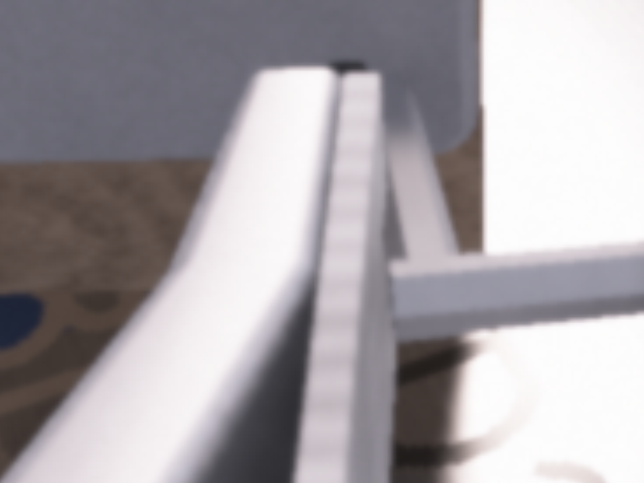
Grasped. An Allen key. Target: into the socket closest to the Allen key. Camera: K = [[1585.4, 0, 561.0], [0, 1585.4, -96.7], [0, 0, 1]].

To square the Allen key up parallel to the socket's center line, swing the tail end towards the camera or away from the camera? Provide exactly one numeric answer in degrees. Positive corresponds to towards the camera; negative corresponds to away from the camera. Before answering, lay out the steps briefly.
If it were straight, the Allen key would be seen about 36° from end-on
It's seen about 16° from end-on
Its tail end leans 36 - 16 = 20° towards the camera, so its tip points away from the camera
Final answer: -20
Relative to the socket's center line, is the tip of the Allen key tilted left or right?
left
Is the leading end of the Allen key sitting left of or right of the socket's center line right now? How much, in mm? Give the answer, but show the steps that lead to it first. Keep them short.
Tip at (386, 94), socket at (347, 85)
Gap along the axis ≈ 1.8 mm
Pushed straight in, it lands at (387, 80)
Its miss has a component of 39.8 px right
Scale that way ≈ 13.95 px/mm
Offset = 39.8 / 13.95 = 2.9 mm
Final answer: right, 2.9 mm
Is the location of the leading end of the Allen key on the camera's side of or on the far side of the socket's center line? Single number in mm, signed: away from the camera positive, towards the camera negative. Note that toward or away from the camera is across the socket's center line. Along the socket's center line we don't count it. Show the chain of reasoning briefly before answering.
Tip at (386, 94), socket at (347, 85)
Gap along the axis ≈ 1.8 mm
Pushed straight in, it lands at (387, 80)
Its miss has a component of 8.6 px towards the camera
Scale that way ≈ 11.34 px/mm
Offset = 8.6 / 11.34 = 0.8 mm
Final answer: -0.8
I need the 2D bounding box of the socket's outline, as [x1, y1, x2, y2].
[318, 63, 376, 106]
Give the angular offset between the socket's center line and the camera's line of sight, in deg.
36°
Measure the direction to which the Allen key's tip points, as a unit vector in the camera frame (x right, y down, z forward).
[-0.17, -0.16, 0.97]
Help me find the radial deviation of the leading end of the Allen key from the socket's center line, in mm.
2.9 mm
